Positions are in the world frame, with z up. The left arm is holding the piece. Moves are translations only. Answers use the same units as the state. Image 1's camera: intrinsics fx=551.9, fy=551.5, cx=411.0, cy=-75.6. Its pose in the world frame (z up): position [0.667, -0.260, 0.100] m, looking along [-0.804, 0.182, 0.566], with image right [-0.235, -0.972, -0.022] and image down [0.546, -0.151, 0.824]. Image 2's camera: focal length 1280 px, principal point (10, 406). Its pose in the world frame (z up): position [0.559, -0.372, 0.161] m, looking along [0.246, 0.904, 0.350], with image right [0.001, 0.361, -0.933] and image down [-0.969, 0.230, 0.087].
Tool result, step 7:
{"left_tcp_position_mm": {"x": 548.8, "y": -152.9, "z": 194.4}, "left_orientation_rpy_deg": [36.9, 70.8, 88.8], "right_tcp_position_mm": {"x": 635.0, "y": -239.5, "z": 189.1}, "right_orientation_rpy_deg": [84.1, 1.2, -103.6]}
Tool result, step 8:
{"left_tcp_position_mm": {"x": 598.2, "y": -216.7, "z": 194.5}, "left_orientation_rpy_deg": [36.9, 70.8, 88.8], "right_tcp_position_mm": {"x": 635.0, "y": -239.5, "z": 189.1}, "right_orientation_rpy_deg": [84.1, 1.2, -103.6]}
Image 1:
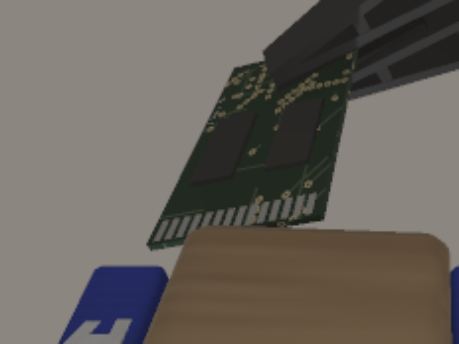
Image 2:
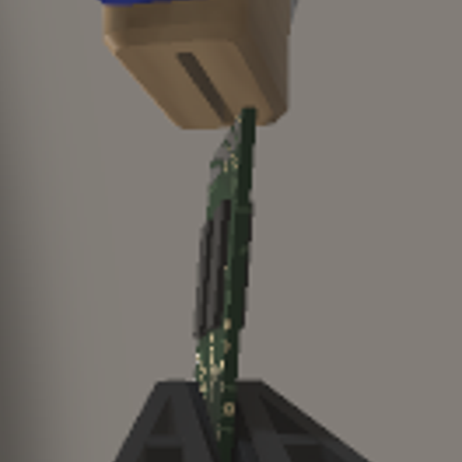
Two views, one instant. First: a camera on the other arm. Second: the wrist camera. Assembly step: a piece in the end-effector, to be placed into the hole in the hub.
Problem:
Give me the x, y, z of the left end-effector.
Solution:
{"x": 598.2, "y": -216.7, "z": 194.5}
